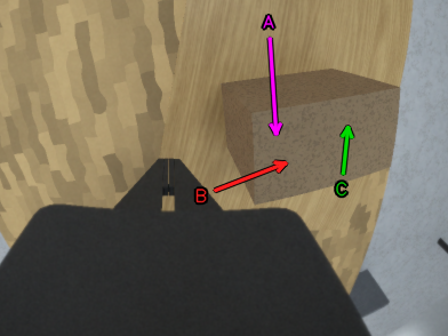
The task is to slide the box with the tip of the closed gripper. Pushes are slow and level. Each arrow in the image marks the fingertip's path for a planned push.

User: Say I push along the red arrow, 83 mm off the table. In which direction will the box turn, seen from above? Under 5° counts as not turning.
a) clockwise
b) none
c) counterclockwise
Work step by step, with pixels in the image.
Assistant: The push goes from [215, 190] to [285, 163].
In the image, it goes mostly right.
The center of mass is at [305, 122]. Projected to the push's height, it's at [331, 141].
The push's line passes through the center of mass.
Pushing right, through the center of mass, slides it with almost no turn.
Answer: b
